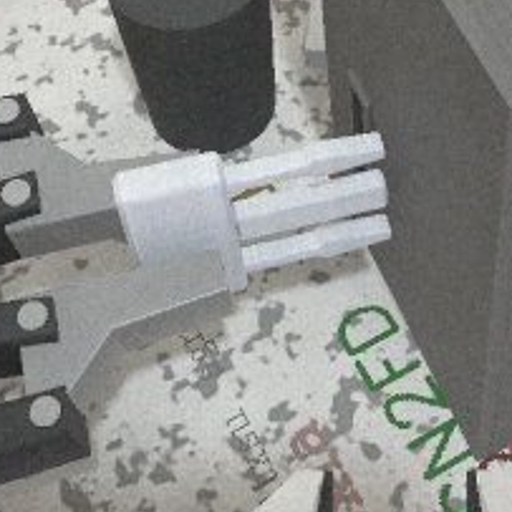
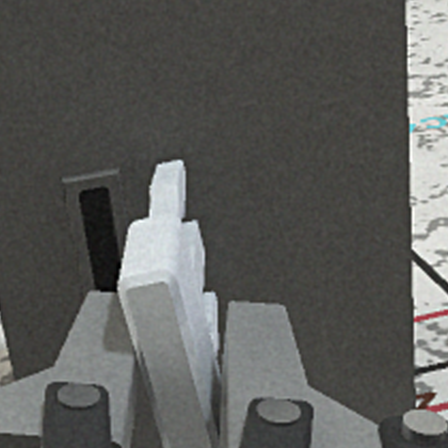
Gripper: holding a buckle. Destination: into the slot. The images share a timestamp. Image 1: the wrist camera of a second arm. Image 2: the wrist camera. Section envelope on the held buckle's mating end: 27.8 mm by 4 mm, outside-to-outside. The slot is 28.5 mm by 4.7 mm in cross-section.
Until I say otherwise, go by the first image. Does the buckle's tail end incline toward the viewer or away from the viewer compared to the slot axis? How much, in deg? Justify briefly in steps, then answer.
If it were straight, the buckle would be seen about 78° from end-on
It's seen about 84° from end-on
Its tail end leans 84 - 78 = 6° away from the viewer, so its tip points toward the viewer
Answer: away, 6°
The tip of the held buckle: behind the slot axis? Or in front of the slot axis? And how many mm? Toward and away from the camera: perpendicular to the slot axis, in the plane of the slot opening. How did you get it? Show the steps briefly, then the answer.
The first image: tip at (384, 186), slot at (358, 142)
The second image: tip at (187, 238), slot at (107, 274)
Let g be the gap along the axis, d the offset away from the first image's camera, and s the offset downward in the first image
s ≈ 9.0 mm
In the first image it looks -1.4 mm out along the axis: 0.98 g + 0.2 d = -1.4
In the second image it looks -3.2 mm out along the axis: 0.43 g + 0.77 d + 0.48 s = -3.2
Solving: g = 0.6 mm, d = -10.1 mm
Answer: in front, 10.1 mm
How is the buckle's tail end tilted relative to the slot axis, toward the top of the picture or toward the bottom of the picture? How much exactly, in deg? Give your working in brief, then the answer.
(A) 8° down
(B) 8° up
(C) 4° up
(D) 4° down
Tip at (384, 186)
30 mm back along its center line: (210, 227)
If it were straight, that would be at (218, 252)
The difference has a component of 25.8 px toward the top of the picture
At about 6.04 px/mm, that's 25.8 / 6.04 = 4.3 mm
Its tail end leans asin(4.3 / 30) = 8° that way, so its tip points toward the bottom of the picture
Answer: B
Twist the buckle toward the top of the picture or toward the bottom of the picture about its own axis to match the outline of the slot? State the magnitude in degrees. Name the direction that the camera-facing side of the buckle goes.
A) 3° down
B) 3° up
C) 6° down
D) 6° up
C
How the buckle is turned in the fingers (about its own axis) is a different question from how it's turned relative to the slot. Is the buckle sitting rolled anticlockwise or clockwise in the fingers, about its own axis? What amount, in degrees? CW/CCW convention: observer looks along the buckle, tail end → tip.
anticlockwise, 17°
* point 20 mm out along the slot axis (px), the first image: (253, 182)
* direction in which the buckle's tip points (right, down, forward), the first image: [0.96, -0.21, 0.18]
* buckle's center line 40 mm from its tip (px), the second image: (176, 378)
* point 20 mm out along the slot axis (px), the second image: (118, 335)
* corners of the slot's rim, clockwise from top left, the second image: (77, 191), (108, 185), (135, 350), (107, 355)
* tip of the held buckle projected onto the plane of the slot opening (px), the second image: (187, 236)
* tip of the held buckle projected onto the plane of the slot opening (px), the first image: (388, 185)
